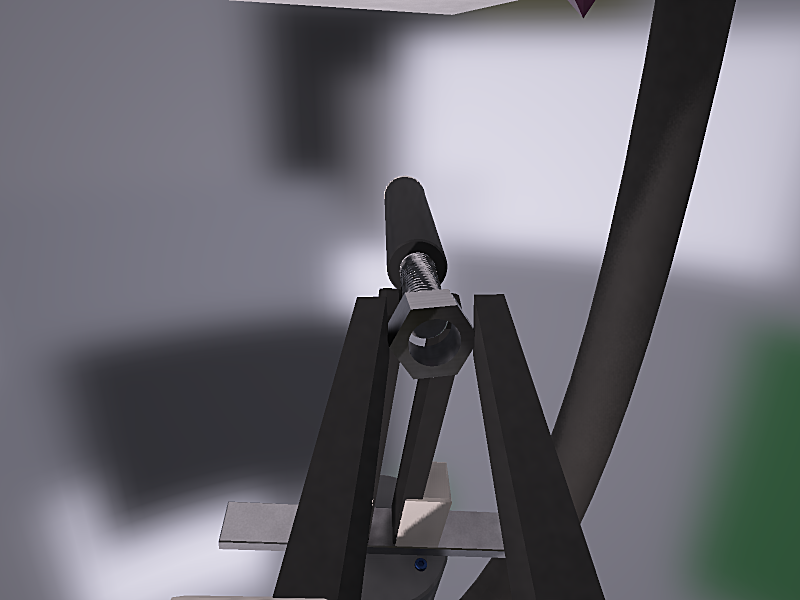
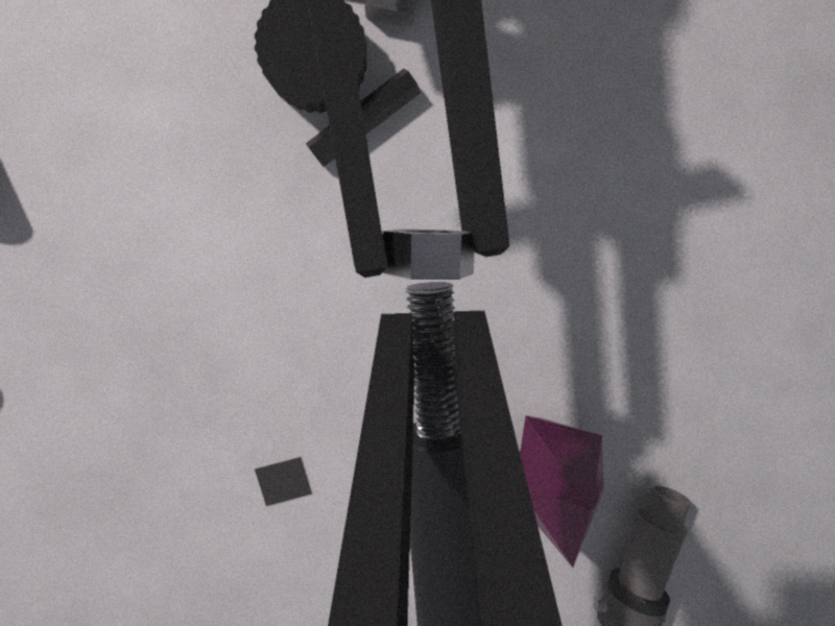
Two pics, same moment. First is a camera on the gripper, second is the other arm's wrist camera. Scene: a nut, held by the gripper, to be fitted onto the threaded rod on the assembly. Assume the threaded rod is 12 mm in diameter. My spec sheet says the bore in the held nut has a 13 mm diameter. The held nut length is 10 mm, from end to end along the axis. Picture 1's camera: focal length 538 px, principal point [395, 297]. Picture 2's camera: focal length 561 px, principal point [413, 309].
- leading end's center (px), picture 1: [427, 324]
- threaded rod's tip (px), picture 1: [426, 320]
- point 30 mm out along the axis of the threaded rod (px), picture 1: [437, 383]
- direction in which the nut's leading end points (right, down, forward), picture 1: [-0.12, -0.40, 0.91]
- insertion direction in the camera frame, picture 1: [-0.03, -0.41, 0.91]
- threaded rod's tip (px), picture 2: [429, 285]
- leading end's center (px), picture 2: [428, 274]
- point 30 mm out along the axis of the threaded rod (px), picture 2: [420, 157]
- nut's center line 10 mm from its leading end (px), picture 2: [429, 232]
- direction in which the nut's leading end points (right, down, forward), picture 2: [-0.02, 0.98, 0.19]
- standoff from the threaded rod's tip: 0.0027 m
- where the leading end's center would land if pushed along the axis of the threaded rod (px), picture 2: [429, 285]
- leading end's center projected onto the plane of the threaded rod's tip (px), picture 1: [426, 319]

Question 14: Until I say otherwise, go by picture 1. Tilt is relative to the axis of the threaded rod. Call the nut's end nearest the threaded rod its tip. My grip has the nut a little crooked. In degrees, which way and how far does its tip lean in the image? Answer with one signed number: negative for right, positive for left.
6°

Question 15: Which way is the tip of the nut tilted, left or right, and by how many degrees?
Left, 6 degrees

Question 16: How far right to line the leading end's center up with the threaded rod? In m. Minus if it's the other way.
0.0000

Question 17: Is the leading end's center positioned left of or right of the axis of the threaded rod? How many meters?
0.0000 m

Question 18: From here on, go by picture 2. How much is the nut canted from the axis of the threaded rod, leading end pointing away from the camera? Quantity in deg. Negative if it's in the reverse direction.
-1
